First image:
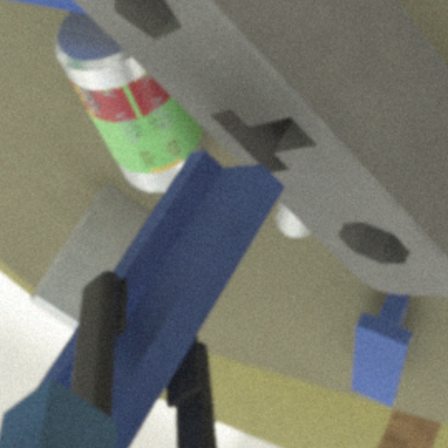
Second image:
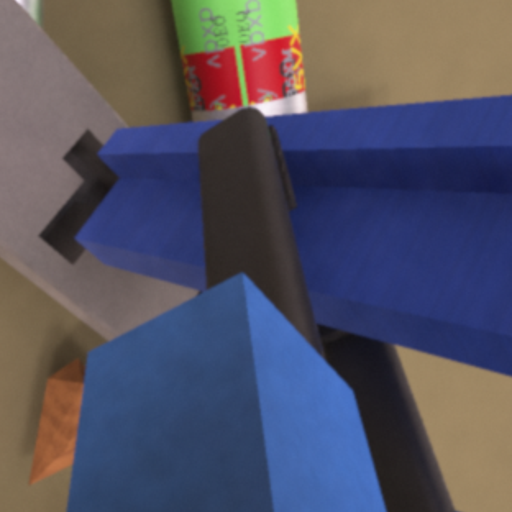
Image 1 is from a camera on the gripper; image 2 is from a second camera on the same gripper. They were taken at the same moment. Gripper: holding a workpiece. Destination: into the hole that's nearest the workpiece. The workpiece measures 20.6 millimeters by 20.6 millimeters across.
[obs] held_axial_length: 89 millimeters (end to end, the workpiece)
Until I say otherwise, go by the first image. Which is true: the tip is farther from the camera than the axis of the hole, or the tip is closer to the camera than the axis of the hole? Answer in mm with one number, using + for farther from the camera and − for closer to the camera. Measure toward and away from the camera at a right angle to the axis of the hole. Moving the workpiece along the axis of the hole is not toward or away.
1.5
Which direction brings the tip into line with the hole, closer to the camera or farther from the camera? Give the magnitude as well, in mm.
closer, 1.5 mm
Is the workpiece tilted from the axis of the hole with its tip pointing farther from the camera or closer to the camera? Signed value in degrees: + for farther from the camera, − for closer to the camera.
-4
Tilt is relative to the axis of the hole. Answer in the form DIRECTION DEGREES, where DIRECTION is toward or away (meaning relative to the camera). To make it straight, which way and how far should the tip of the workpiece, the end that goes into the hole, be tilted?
away 4
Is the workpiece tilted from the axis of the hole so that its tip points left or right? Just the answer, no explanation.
right
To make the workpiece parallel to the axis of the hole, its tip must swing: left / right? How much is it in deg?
left, 2°
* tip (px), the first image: [245, 177]
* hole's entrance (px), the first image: [270, 138]
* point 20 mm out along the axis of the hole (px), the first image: [231, 206]
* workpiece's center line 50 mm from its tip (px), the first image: [129, 364]
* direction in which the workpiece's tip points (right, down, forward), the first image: [0.53, -0.80, 0.29]
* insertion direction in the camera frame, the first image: [0.49, -0.80, 0.35]
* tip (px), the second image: [121, 208]
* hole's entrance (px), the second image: [90, 208]
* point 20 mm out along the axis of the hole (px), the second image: [140, 221]
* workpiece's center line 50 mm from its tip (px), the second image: [336, 233]
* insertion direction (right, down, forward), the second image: [-0.59, -0.18, 0.79]
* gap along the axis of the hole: 11.3 mm
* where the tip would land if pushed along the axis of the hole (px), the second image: [95, 201]
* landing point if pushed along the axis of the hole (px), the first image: [266, 139]
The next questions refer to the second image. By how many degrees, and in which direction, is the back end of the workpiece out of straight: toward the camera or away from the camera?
2°, away from the camera
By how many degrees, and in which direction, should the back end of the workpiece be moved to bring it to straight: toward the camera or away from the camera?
2°, toward the camera
